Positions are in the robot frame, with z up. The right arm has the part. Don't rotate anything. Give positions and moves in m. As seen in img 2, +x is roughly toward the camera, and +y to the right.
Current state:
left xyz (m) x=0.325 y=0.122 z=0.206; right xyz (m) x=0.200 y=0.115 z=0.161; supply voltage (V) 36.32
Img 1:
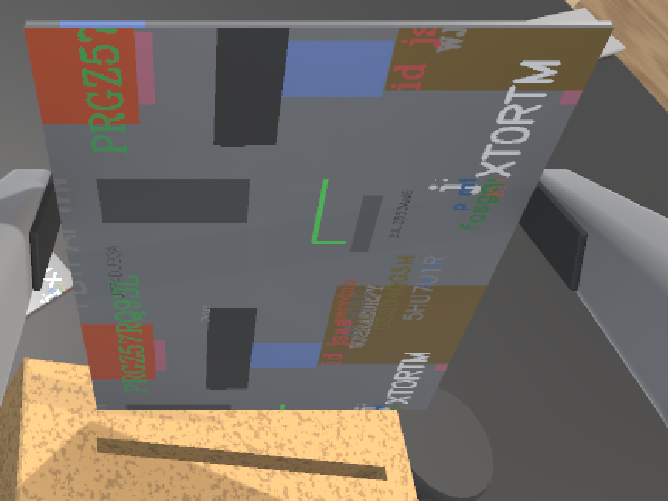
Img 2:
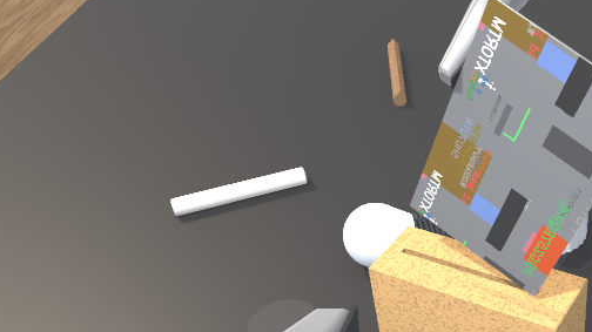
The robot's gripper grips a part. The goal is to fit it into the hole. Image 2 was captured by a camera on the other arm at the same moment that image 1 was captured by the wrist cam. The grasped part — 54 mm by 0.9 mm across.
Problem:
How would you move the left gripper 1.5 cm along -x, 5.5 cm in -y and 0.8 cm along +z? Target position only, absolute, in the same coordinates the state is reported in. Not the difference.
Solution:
x=0.310 y=0.067 z=0.214

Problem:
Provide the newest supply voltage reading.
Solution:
36.32 V
